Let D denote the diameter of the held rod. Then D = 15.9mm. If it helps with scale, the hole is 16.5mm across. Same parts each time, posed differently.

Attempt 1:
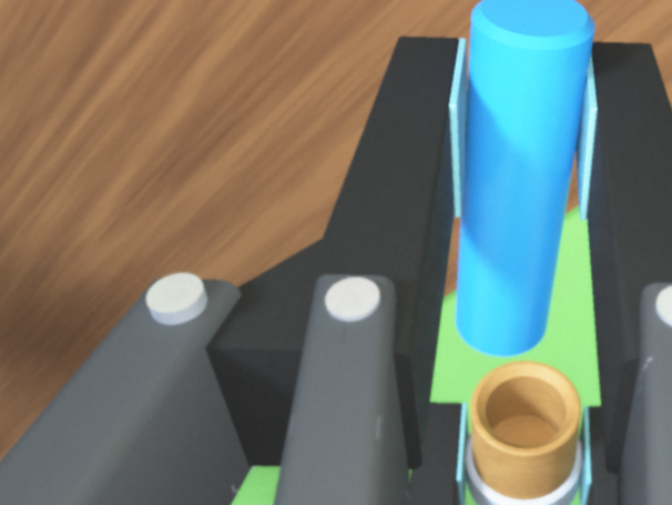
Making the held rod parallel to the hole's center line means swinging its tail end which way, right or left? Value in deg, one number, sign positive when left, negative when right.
4
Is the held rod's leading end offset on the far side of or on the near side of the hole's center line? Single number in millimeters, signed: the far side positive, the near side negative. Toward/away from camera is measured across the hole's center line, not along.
-4.2
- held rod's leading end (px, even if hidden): (501, 324)
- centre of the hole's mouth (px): (525, 404)
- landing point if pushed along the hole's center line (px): (500, 422)
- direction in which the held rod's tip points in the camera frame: [-0.09, 0.78, 0.62]

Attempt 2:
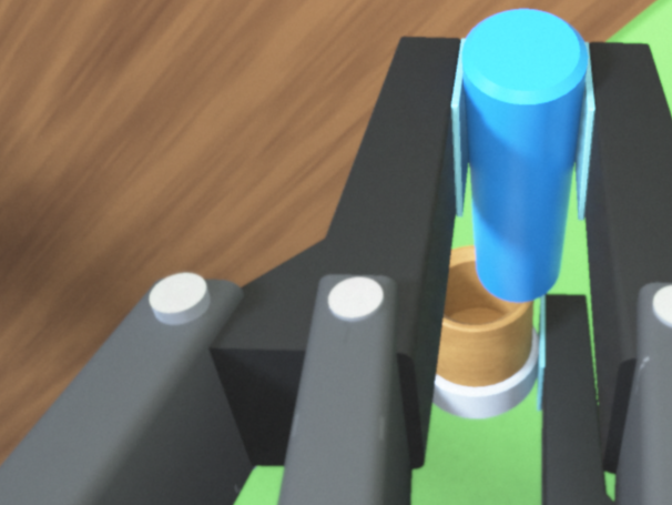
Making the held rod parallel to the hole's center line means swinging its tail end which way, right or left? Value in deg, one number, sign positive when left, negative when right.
-1
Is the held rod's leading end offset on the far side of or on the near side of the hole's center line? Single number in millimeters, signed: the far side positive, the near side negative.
0.3
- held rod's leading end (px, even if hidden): (518, 266)
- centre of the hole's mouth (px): (476, 284)
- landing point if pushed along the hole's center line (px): (518, 283)
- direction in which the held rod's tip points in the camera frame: [-0.03, 0.54, 0.84]

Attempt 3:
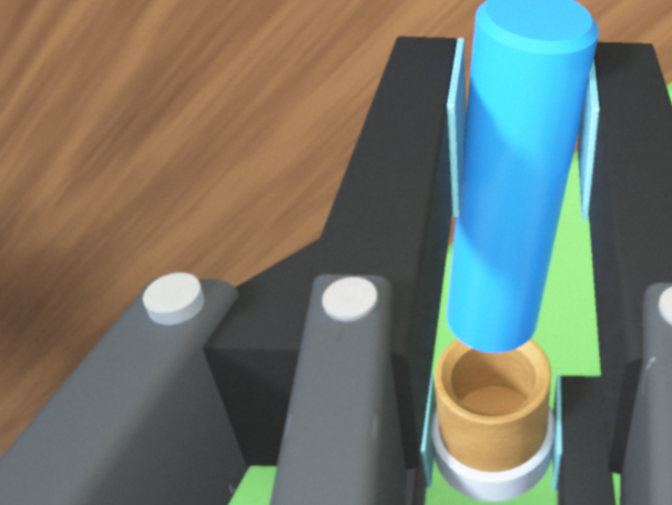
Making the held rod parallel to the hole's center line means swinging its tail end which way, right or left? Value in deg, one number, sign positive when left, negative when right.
6
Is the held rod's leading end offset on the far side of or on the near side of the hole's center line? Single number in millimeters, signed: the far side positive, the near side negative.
-2.7
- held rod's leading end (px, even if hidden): (492, 320)
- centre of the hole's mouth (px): (493, 371)
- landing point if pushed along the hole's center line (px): (492, 383)
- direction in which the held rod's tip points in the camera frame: [-0.13, 0.77, 0.63]

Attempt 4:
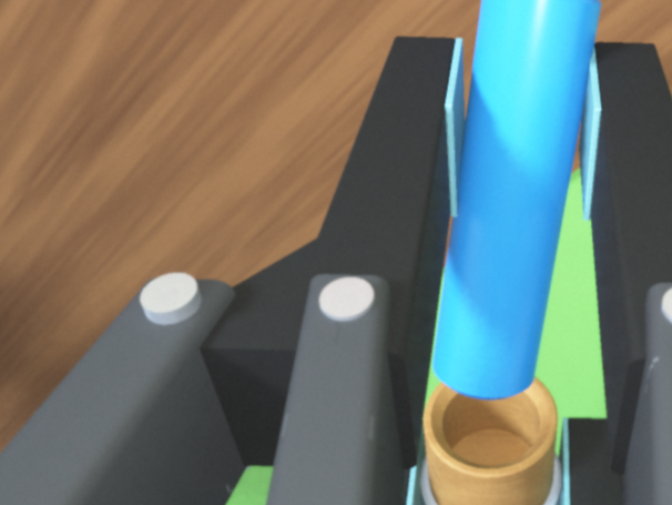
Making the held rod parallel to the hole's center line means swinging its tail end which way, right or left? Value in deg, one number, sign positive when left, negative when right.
8
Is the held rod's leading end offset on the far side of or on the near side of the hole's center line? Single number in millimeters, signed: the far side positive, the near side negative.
-1.8
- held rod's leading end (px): (483, 374)
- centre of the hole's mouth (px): (491, 414)
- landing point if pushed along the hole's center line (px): (483, 424)
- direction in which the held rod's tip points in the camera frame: [-0.15, 0.94, 0.29]

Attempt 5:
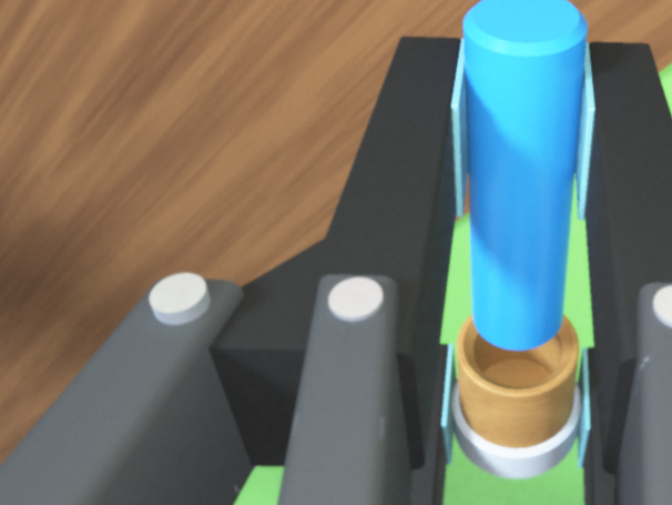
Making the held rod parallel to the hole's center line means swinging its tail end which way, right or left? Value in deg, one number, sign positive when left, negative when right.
0
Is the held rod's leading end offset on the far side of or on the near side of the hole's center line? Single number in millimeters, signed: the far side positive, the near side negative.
-0.1
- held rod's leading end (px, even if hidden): (517, 317)
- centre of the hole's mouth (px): (518, 342)
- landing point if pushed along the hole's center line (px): (517, 343)
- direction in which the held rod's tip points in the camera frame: [-0.03, 0.76, 0.65]

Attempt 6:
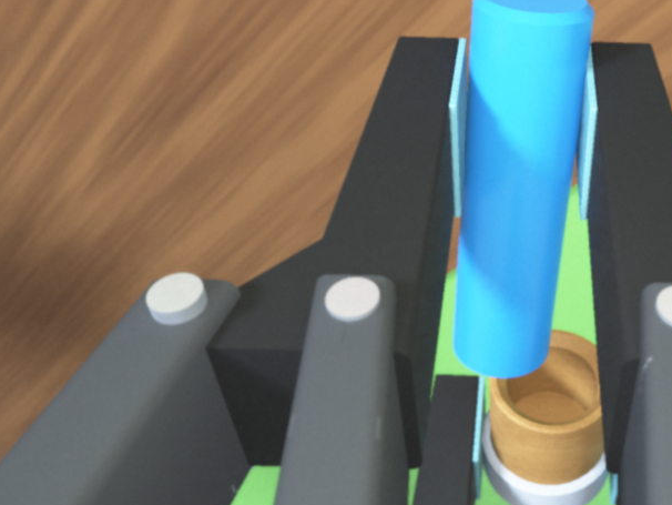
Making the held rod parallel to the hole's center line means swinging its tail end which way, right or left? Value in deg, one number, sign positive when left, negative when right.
3
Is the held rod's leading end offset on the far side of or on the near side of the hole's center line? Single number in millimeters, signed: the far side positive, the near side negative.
-3.2
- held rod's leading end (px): (500, 349)
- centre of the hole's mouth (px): (552, 376)
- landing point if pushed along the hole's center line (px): (500, 389)
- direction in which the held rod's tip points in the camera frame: [-0.09, 0.87, 0.49]

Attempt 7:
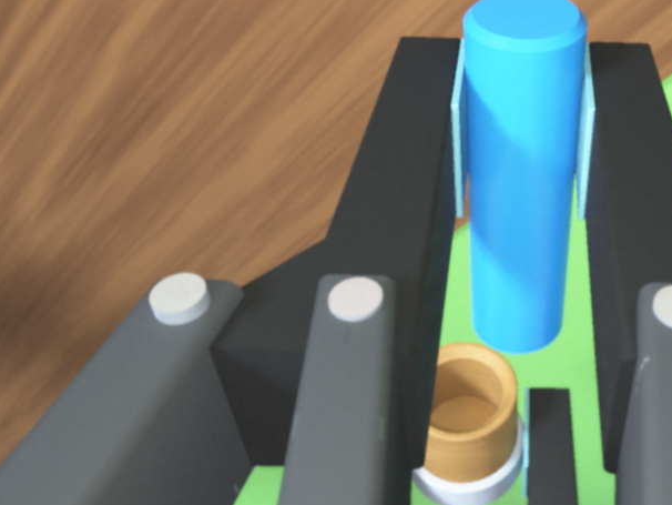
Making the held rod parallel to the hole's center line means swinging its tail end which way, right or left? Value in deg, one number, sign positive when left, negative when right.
1
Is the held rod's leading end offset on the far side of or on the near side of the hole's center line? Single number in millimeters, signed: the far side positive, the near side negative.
-2.8
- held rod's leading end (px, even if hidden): (517, 321)
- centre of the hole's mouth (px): (461, 387)
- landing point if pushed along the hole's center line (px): (517, 397)
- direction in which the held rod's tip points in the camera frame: [-0.03, 0.77, 0.64]

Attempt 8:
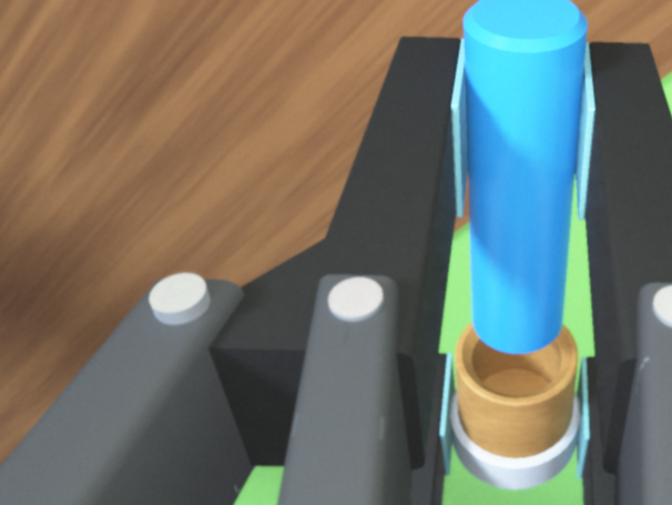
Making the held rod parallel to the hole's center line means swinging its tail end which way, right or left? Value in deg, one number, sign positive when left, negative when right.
0
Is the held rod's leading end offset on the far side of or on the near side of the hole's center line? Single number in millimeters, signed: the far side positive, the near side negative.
0.0
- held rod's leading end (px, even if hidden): (517, 321)
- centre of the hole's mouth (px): (516, 351)
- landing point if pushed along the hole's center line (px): (516, 351)
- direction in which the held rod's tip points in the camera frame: [-0.03, 0.77, 0.64]
